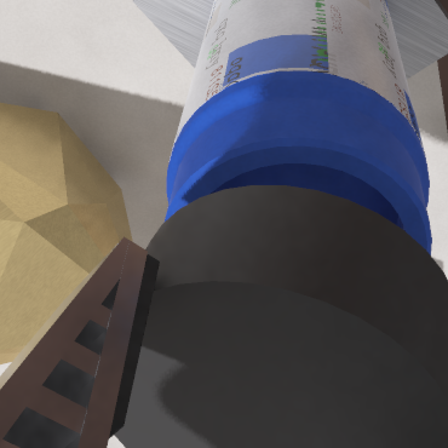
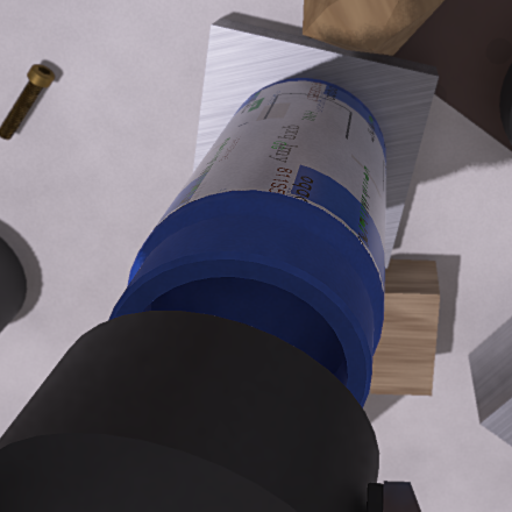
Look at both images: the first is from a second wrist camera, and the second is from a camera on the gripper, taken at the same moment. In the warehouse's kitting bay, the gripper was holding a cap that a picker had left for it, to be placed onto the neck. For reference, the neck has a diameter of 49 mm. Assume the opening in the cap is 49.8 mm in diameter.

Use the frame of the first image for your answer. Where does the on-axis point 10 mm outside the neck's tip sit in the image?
[295, 294]
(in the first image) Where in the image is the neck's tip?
[296, 255]
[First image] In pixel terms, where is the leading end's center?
[295, 315]
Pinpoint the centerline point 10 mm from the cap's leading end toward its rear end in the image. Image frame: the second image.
[191, 492]
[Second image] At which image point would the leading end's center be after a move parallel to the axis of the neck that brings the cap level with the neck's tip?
[236, 371]
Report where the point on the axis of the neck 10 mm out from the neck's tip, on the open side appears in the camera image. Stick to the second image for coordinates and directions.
[224, 412]
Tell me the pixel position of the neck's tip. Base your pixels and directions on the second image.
[237, 371]
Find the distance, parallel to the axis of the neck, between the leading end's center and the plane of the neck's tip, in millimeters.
15.0 mm
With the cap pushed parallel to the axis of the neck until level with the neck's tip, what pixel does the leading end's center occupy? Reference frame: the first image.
[296, 254]
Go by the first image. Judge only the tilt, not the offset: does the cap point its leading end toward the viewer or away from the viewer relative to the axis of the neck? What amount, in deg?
Toward, 1°
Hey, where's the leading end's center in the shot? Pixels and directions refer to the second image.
[216, 434]
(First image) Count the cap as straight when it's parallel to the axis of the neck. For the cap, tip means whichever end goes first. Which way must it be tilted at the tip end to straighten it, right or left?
left
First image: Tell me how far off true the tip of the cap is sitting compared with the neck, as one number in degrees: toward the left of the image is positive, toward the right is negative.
-11°
